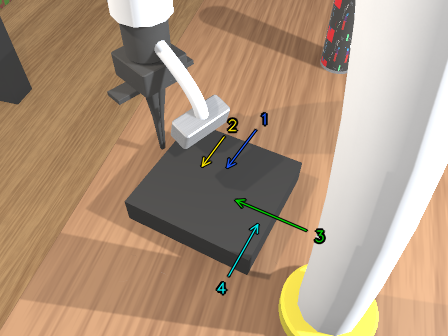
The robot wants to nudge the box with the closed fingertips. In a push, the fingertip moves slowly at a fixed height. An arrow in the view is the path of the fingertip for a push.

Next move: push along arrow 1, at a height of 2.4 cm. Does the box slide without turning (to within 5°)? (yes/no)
yes
